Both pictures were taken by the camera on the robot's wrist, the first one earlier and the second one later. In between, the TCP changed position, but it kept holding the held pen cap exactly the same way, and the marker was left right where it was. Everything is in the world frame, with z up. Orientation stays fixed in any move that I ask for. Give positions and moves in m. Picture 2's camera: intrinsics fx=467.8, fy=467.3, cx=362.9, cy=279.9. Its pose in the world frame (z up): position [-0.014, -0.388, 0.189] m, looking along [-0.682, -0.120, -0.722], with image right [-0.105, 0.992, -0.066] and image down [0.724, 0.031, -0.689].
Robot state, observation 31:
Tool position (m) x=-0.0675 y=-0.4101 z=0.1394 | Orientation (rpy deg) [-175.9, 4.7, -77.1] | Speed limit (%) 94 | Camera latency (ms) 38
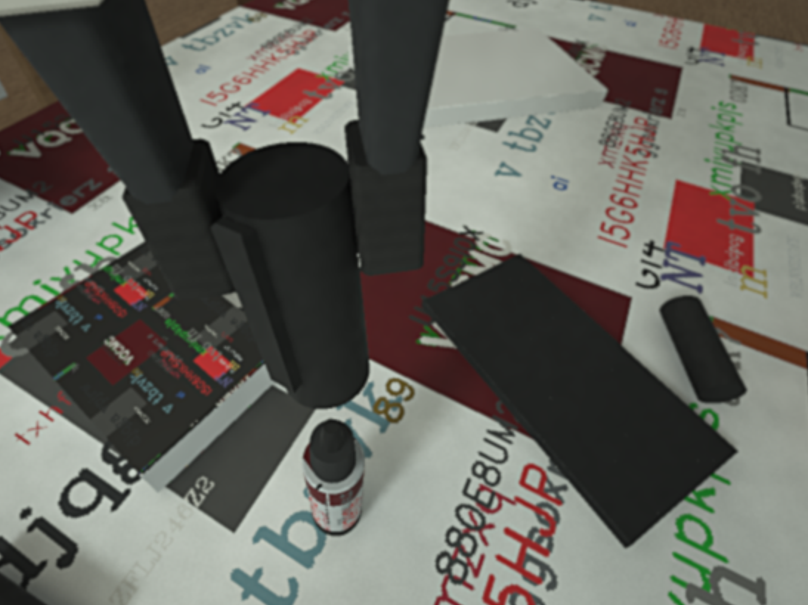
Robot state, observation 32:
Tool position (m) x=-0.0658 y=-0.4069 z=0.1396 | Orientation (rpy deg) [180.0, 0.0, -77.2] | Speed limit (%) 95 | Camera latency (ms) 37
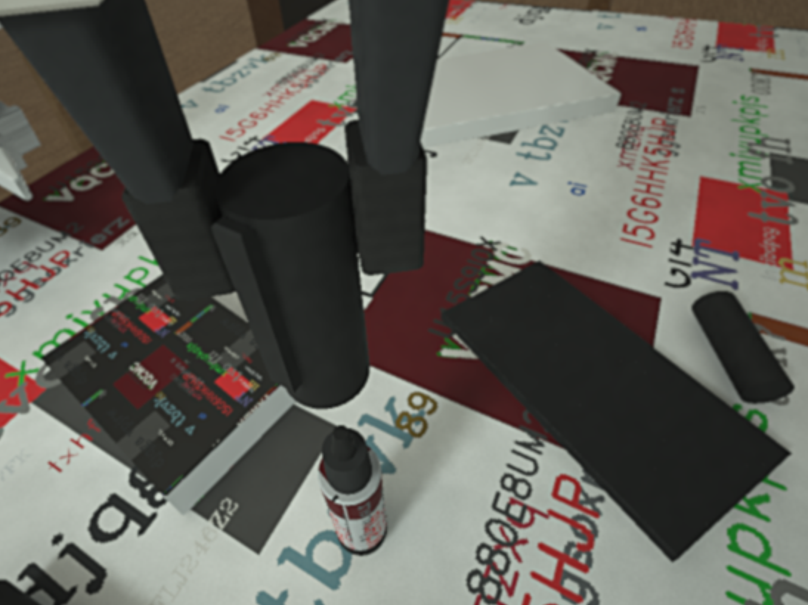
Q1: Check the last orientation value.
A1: [180.0, 0.0, -77.2]
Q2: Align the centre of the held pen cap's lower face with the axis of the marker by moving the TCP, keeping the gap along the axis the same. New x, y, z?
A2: x=-0.0656 y=-0.4068 z=0.1396
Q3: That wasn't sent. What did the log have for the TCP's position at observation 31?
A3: x=-0.0675 y=-0.4101 z=0.1394
